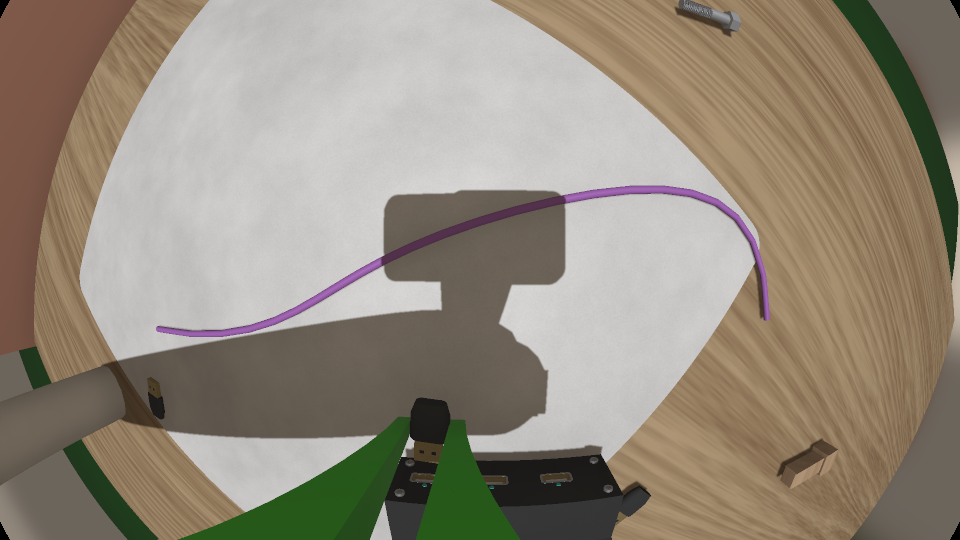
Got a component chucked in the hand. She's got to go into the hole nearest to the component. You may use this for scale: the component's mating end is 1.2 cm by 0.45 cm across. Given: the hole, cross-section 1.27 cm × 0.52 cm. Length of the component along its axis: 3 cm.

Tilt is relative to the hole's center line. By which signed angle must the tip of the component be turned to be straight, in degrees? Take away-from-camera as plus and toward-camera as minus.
-5°
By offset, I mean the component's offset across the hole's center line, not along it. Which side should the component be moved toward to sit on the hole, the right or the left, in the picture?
left
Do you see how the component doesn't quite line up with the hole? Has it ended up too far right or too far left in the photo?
It's ended up too far right.
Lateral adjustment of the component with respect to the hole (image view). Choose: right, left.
Left
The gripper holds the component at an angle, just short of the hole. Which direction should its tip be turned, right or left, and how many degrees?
Right, 5 degrees
